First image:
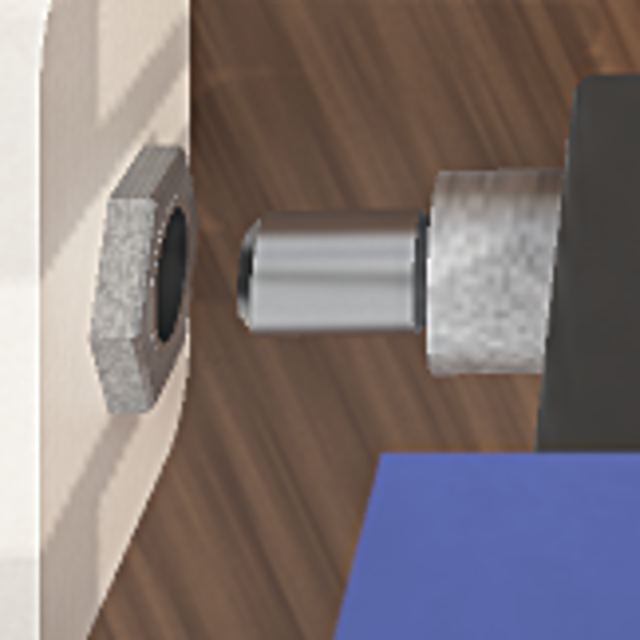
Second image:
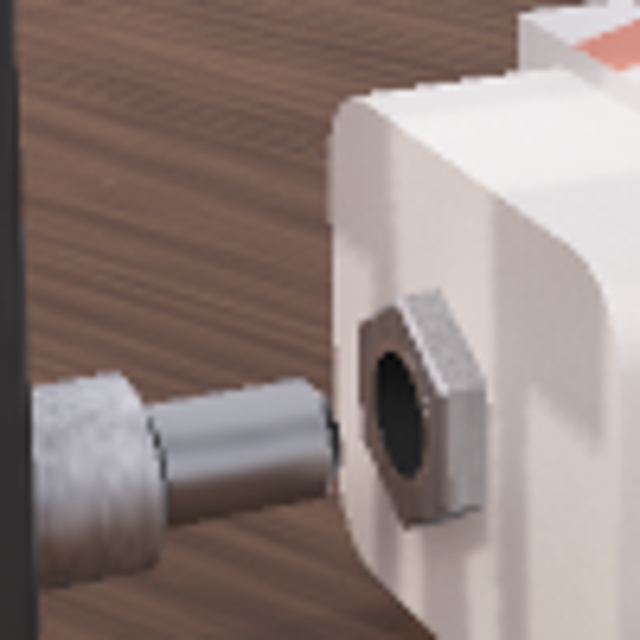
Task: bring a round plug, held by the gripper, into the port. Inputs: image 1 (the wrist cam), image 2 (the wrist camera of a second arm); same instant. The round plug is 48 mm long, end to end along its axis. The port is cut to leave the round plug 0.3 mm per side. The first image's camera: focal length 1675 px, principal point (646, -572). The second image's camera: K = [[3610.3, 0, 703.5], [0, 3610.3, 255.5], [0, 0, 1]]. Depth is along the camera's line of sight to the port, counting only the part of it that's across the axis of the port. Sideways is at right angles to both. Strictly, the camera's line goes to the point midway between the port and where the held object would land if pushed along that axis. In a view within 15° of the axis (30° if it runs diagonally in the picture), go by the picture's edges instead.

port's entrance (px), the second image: (399, 415)
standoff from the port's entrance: 5.3 mm
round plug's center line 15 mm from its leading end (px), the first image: (450, 270)
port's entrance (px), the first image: (171, 274)
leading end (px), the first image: (246, 273)
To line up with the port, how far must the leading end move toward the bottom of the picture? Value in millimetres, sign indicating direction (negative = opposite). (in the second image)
-0.5
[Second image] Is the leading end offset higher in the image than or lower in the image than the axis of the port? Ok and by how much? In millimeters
0.5 mm lower
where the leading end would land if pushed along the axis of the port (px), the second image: (397, 422)
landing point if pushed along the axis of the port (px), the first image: (173, 273)
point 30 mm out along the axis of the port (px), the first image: (581, 270)
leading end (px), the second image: (325, 436)
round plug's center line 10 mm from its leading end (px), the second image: (186, 462)
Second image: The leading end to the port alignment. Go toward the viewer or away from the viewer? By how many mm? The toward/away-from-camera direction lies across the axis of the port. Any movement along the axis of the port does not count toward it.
0.6 mm toward
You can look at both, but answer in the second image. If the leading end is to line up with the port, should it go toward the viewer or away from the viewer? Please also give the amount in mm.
0.6 mm toward
